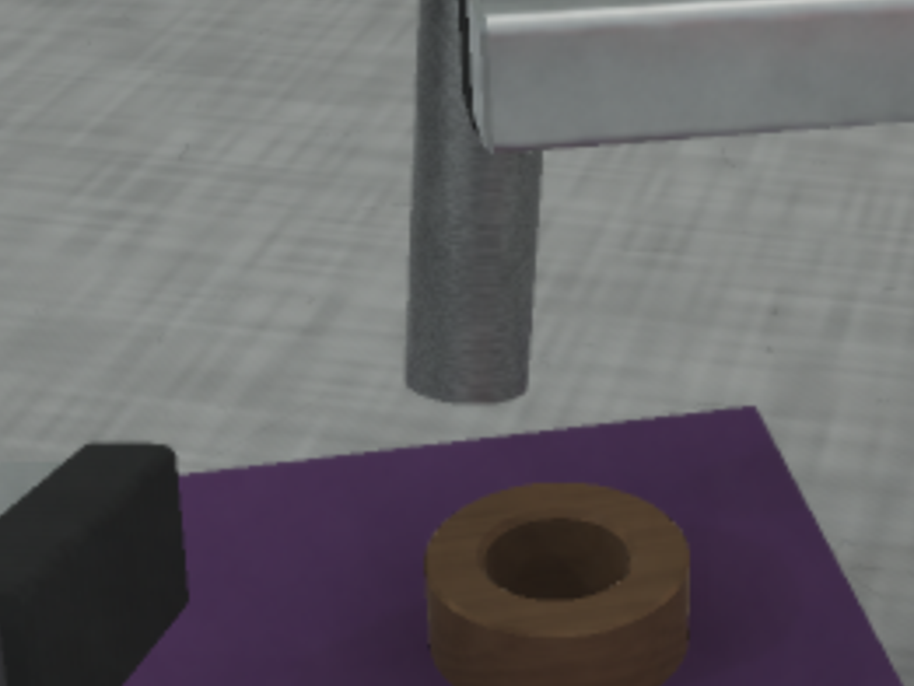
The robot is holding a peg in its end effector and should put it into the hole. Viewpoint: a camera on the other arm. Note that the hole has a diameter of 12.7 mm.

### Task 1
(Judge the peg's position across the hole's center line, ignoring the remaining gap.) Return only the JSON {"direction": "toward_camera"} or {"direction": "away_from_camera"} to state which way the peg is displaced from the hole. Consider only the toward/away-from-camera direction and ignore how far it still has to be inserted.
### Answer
{"direction": "away_from_camera"}
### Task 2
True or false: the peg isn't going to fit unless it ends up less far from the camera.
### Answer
True
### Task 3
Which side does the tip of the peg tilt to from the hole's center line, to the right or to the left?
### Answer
left
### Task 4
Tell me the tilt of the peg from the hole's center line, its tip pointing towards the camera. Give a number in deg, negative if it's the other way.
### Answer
10
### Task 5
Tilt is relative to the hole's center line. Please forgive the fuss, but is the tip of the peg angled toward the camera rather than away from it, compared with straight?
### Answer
Yes
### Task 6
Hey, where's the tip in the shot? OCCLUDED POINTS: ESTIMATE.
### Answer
[466, 382]
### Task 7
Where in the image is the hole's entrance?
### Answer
[557, 552]
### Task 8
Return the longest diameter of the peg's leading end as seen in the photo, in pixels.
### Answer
123 px
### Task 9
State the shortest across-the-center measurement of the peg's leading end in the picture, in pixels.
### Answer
44 px
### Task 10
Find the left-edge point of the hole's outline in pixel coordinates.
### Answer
[484, 555]
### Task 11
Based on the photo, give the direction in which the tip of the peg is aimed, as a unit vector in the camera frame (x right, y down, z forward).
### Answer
[-0.09, 0.90, 0.43]
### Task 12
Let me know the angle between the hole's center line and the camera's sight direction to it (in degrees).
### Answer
55°
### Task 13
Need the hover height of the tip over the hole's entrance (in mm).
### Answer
11.8 mm
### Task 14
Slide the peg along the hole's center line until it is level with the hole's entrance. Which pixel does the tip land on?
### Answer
[472, 494]
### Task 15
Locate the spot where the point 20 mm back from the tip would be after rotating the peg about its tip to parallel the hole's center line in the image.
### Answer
[454, 171]
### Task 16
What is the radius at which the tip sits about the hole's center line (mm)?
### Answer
12.2 mm
